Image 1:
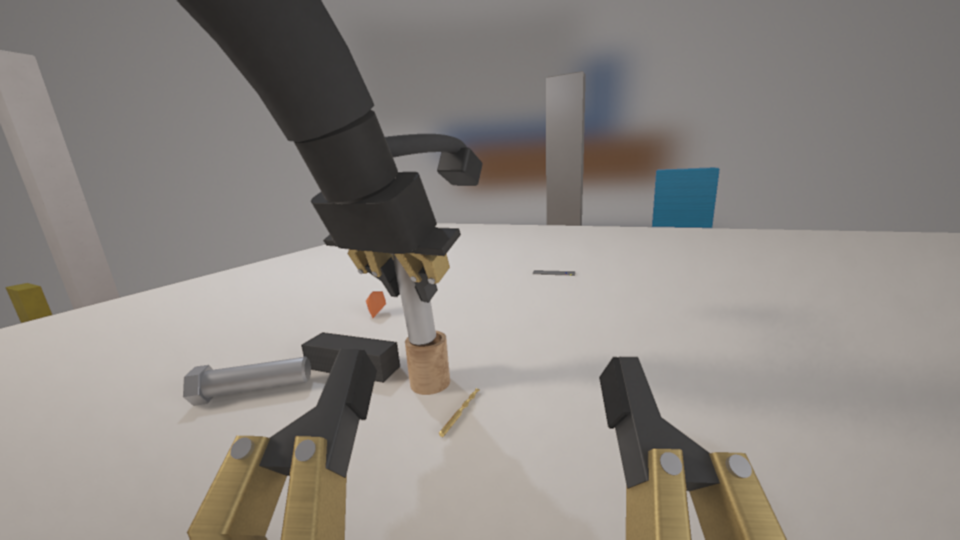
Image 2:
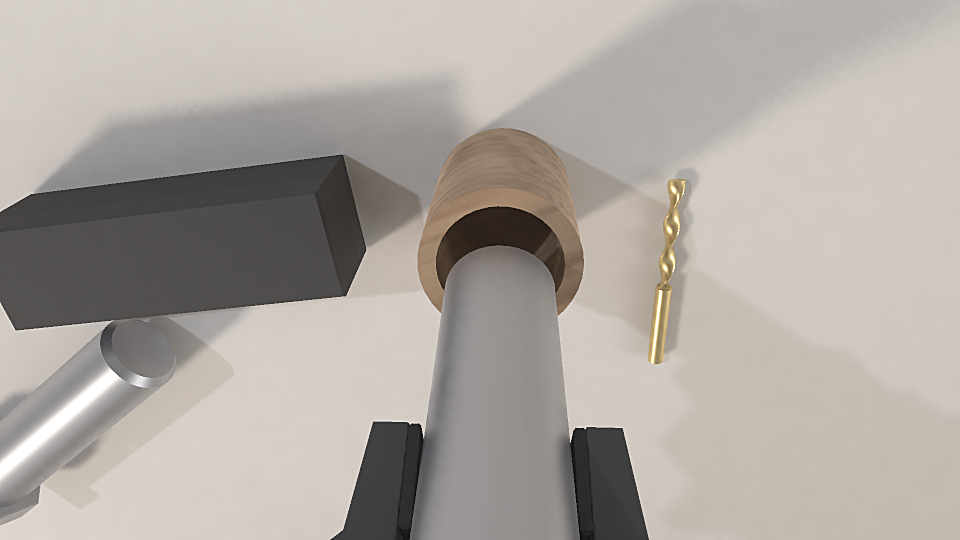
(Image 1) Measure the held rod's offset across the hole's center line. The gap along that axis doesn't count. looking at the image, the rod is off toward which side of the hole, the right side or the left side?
the left side
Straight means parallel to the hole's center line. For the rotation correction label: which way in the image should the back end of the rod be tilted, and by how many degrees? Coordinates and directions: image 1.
Right, 3°
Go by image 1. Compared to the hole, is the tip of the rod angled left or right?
Right.
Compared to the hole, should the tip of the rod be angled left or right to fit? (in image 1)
Left.
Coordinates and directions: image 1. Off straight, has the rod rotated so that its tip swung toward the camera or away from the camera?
Away from the camera
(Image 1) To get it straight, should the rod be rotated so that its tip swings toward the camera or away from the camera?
Toward the camera
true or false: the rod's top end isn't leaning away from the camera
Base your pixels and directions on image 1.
true
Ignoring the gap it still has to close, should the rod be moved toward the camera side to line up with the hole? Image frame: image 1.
No
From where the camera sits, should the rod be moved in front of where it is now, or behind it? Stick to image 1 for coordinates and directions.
behind
